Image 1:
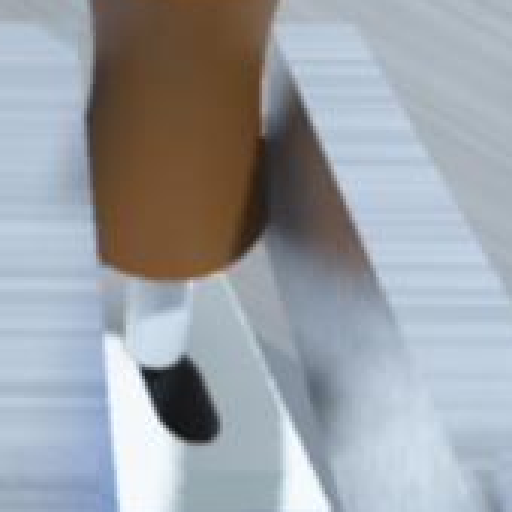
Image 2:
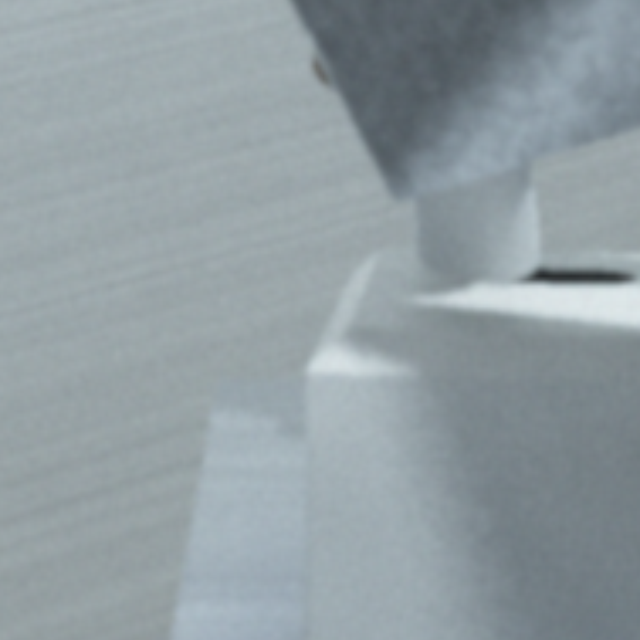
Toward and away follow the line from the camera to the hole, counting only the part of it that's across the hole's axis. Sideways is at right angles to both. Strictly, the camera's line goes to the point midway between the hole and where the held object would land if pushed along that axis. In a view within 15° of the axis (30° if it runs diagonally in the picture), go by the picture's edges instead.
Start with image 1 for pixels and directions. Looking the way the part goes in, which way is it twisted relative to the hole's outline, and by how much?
Clockwise, 27°
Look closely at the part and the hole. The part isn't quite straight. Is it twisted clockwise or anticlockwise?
clockwise
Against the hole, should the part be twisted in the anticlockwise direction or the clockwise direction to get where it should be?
anticlockwise
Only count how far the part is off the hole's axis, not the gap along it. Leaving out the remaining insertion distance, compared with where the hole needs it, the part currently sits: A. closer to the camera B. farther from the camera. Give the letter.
B
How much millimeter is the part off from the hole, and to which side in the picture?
4.5 mm to the left
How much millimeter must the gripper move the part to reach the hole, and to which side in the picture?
4.5 mm to the right
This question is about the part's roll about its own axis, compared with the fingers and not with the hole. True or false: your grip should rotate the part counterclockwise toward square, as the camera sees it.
True
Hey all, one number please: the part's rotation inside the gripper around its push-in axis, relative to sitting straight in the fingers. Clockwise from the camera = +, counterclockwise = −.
10°
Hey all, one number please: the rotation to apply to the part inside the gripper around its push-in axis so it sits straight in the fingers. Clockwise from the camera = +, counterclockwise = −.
-10°
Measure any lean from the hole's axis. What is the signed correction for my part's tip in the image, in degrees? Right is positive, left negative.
-18°
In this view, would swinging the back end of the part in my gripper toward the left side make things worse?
Yes
